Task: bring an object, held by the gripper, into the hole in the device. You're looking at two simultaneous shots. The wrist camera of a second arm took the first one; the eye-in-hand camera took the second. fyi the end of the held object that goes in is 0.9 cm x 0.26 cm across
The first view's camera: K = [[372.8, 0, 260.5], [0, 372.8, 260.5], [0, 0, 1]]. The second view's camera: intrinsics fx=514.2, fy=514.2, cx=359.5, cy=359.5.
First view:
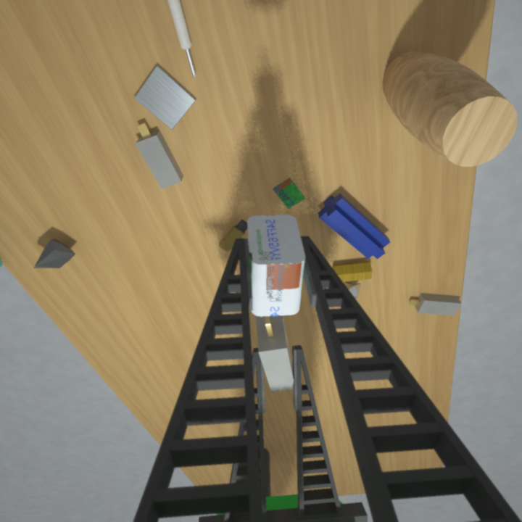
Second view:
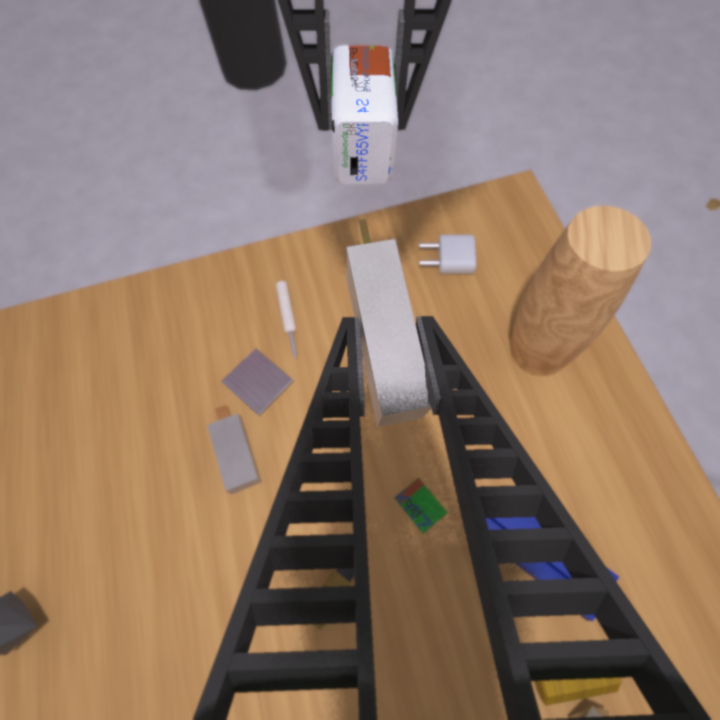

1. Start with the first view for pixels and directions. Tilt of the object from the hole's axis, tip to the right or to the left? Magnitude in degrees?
9 deg left
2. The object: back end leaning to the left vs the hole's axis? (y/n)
no
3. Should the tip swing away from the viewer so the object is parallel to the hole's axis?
yes
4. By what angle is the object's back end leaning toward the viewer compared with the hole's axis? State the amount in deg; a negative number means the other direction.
-7
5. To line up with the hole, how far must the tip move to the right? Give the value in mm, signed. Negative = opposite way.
-1.9
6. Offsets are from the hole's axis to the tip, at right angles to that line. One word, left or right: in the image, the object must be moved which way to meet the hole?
left
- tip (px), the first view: (267, 317)
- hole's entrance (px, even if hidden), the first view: (264, 283)
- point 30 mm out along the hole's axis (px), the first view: (263, 322)
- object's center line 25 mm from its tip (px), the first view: (273, 340)
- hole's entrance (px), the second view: (354, 166)
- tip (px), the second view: (361, 225)
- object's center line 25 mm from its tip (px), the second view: (376, 292)
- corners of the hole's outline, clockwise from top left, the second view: (350, 156), (358, 156), (358, 175), (350, 175)
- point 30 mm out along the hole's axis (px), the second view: (356, 236)
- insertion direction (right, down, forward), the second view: [-0.03, -0.93, 0.36]
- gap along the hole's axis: 25.6 mm
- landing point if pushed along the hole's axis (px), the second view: (359, 166)
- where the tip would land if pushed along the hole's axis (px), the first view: (268, 283)
